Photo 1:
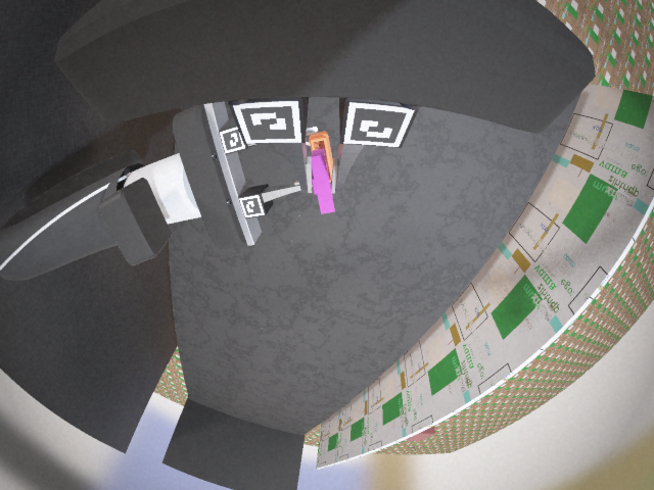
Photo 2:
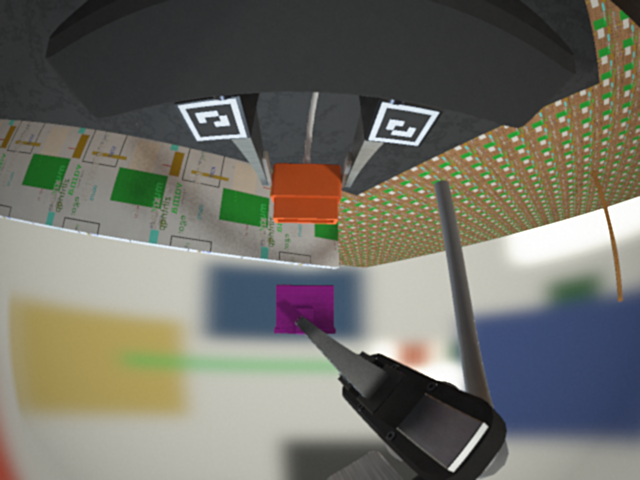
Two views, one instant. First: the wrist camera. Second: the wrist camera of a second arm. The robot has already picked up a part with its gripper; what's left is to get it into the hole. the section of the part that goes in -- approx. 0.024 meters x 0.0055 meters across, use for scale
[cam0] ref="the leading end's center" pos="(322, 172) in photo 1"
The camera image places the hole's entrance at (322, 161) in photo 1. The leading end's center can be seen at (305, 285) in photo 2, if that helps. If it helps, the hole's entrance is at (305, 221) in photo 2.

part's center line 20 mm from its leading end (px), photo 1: (322, 185)
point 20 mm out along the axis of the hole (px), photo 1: (322, 169)
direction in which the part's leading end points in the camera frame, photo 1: [-0.02, -0.51, 0.86]
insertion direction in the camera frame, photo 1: [-0.02, -0.51, 0.86]
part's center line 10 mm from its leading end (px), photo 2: (304, 308)
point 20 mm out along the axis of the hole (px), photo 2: (305, 267)
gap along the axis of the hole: 27.5 mm
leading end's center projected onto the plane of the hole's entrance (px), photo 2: (305, 221)
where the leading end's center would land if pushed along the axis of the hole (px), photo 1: (322, 161)
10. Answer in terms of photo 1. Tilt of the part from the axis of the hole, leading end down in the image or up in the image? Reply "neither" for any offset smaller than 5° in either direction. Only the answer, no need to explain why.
neither
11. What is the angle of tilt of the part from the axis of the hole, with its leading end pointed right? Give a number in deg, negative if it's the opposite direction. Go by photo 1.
0
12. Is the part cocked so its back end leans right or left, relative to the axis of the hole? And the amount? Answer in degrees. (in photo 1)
0°
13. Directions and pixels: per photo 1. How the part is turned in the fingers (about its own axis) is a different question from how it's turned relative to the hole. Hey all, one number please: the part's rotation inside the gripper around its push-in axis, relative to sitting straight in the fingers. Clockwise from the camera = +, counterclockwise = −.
-12°
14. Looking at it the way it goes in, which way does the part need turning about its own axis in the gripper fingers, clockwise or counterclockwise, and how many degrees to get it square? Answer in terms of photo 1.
12° clockwise
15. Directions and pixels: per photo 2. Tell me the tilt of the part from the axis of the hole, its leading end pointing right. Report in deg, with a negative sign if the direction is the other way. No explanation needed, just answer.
0
